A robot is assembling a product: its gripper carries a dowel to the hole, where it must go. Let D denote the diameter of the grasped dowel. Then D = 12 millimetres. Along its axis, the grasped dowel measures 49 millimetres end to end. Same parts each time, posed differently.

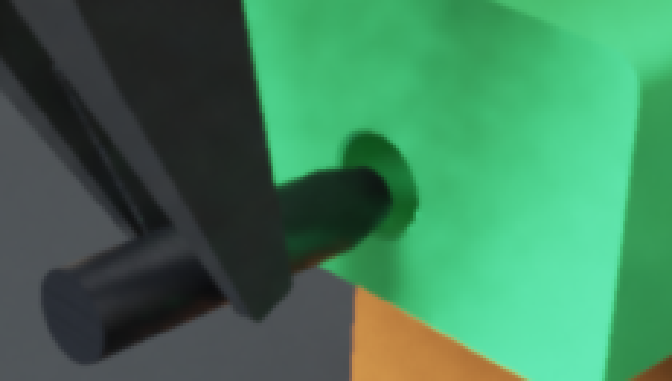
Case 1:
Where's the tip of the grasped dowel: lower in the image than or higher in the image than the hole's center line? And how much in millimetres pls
lower, 0.9 mm

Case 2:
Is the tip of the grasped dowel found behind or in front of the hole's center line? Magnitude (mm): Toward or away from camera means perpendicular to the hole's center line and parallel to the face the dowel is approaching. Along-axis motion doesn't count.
behind, 1.5 mm

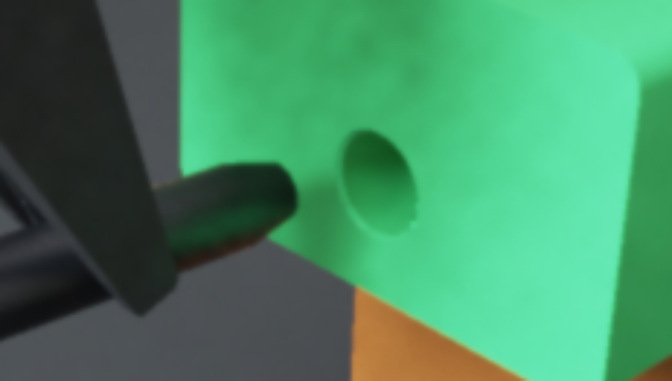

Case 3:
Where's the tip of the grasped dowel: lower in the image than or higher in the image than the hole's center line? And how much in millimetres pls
higher, 4.3 mm

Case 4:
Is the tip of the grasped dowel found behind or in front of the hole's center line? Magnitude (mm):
behind, 8.5 mm

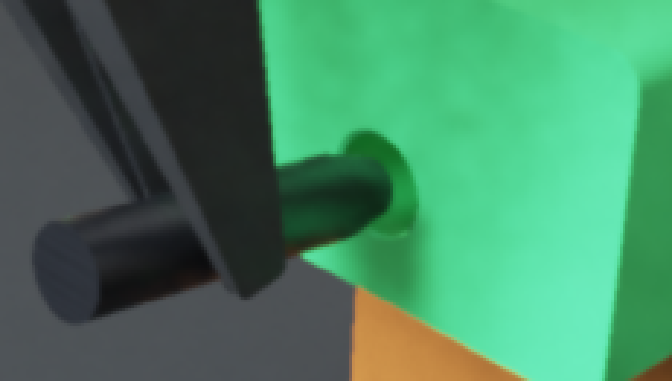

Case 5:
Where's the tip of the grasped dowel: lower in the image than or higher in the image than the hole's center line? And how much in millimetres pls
higher, 0.1 mm

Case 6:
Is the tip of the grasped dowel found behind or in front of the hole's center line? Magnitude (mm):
in front, 3.2 mm

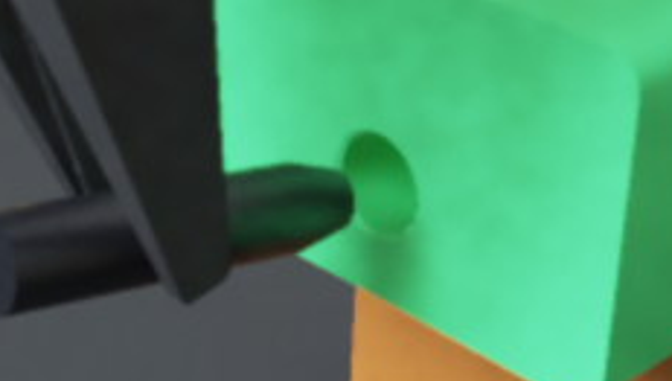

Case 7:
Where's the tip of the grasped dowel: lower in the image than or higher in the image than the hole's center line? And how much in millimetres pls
higher, 0.4 mm

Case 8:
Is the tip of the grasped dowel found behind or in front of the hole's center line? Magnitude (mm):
in front, 4.4 mm

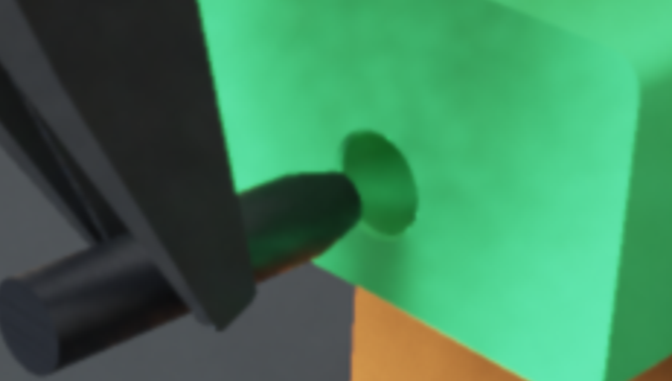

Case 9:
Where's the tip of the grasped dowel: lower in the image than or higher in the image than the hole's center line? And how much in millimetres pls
0.0 mm

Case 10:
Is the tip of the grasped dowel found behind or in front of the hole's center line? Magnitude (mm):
0.0 mm

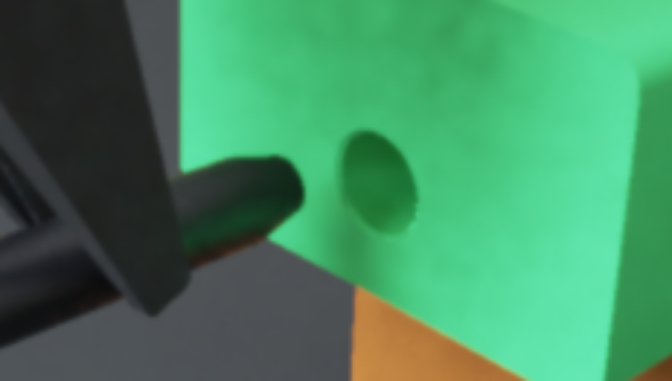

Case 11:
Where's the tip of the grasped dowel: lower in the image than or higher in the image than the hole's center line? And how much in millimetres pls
higher, 4.7 mm

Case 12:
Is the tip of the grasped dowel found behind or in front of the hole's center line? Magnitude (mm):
behind, 1.6 mm

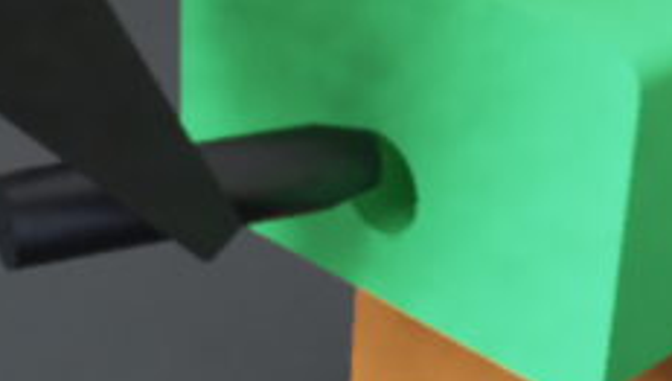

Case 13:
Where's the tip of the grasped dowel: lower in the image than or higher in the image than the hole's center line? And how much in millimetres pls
higher, 3.9 mm

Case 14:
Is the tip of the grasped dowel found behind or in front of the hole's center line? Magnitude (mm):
in front, 3.1 mm

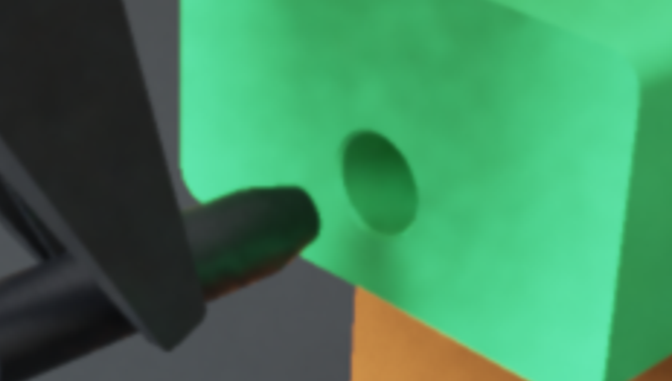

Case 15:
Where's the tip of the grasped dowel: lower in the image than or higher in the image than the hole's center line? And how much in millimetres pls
higher, 0.3 mm

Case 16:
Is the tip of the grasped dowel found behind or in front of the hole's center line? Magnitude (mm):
behind, 0.3 mm
